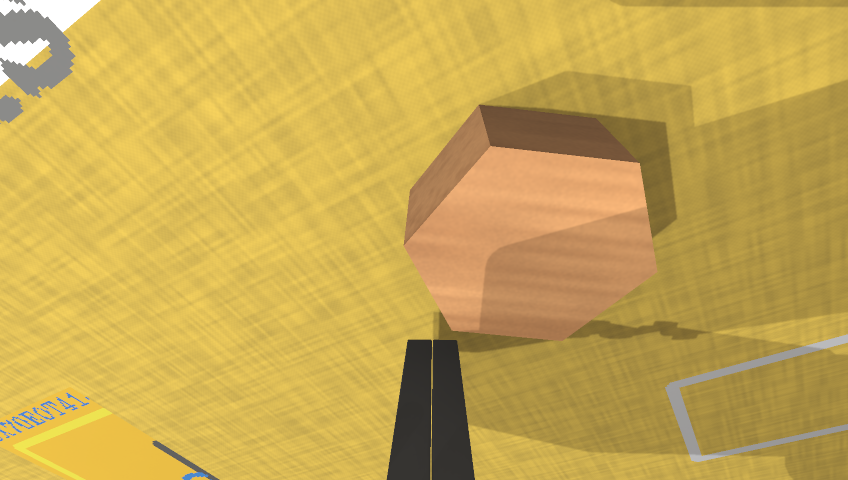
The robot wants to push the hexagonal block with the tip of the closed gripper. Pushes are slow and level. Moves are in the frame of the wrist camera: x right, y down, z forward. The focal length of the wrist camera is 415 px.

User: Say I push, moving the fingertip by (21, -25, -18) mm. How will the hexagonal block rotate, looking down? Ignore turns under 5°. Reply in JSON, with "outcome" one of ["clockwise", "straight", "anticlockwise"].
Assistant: {"outcome": "anticlockwise"}
